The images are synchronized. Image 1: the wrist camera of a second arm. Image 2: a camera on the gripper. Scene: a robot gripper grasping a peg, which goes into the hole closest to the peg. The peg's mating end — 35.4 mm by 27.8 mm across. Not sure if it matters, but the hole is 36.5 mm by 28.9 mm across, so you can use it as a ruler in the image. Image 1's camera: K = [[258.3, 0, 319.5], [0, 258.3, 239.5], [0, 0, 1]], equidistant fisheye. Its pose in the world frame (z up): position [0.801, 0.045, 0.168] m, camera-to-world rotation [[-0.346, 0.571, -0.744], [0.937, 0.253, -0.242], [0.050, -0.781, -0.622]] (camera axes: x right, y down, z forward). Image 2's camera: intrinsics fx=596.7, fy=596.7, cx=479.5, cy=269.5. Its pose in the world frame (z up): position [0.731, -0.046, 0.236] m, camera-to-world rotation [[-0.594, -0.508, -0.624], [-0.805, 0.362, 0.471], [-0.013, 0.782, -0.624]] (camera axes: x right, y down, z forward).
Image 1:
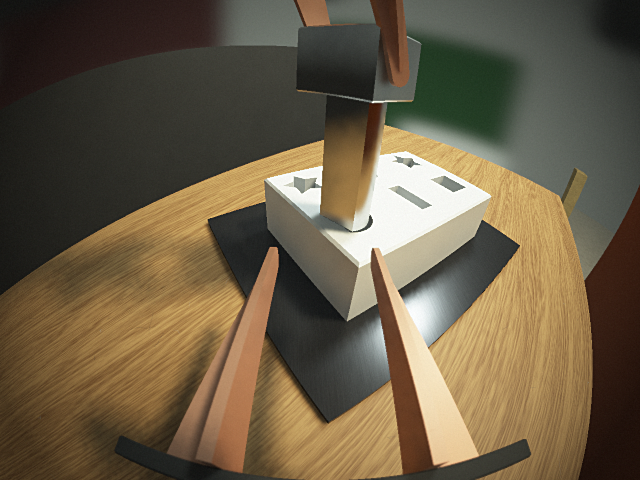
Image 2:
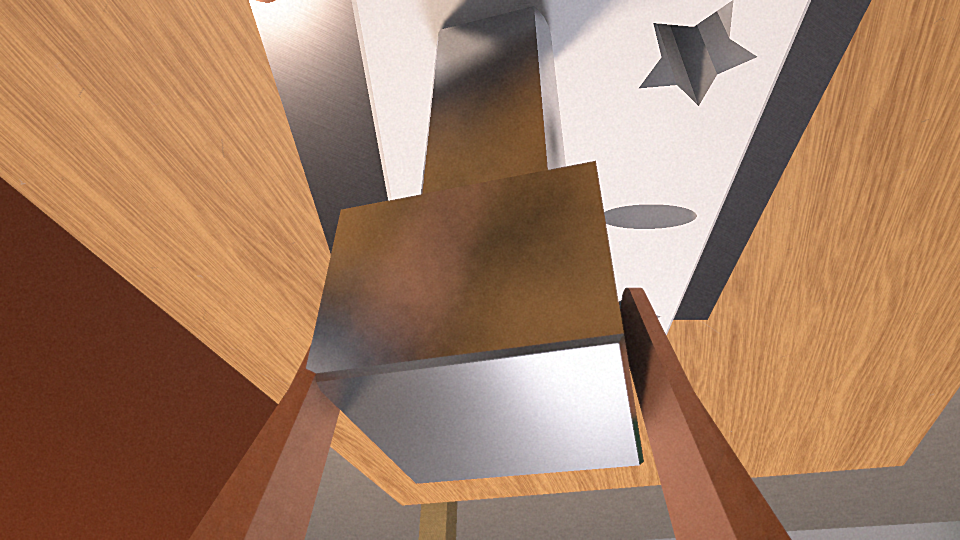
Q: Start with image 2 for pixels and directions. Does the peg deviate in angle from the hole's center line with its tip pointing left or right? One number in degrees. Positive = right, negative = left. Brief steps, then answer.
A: Tip at [494, 46]
50 mm back along its center line: [494, 152]
If it were straight, that would be at [494, 152]
The difference has a component of 0.0 px right
At about 3.88 px/mm, that's 0.0 / 3.88 = 0.0 mm
Its rear end leans asin(0.0 / 50) = 0° that way
So: 0

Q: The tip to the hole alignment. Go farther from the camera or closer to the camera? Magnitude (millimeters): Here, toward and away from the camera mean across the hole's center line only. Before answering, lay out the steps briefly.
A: Image 2: tip at [494, 46], hole at [494, 57]
Image 1: tip at [343, 218], hole at [348, 217]
Let g be the gap along the axis, d the offset away from image 2's camera, and s the offset to the right in image 2
s ≈ 0.0 mm
In image 2 it looks -3.4 mm out along the axis: 0.53 g + 0.85 d = -3.4
In image 1 it looks -0.8 mm out along the axis: 0.84 g + 0.38 d + 0.39 s = -0.8
Solving: g = 1.2 mm, d = -4.7 mm
So: 4.7 mm farther

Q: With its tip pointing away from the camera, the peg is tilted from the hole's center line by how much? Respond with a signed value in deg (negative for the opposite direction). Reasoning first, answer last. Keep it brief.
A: Tip at [494, 46]
50 mm back along its center line: [494, 152]
If it were straight, that would be at [494, 152]
The difference has a component of 0.0 px closer to the camera
At about 3.02 px/mm, that's 0.0 / 3.02 = 0.0 mm
Its rear end leans asin(0.0 / 50) = 0° that way
So: 0

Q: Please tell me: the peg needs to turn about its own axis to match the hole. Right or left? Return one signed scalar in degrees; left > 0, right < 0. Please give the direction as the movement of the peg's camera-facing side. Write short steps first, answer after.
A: Across its tip, its midline runs from [443, 58] to [546, 33]
Matched to the hole, that would run from [441, 46] to [547, 45]
So it's rolled about 15° left
So: -15
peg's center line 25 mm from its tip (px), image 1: [347, 187]
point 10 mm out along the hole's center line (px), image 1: [350, 206]
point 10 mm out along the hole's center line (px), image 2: [494, 76]
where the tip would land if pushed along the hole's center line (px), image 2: [494, 44]
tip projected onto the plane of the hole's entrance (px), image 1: [343, 219]

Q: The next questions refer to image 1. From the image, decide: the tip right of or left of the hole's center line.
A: left

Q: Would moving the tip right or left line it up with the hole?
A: right
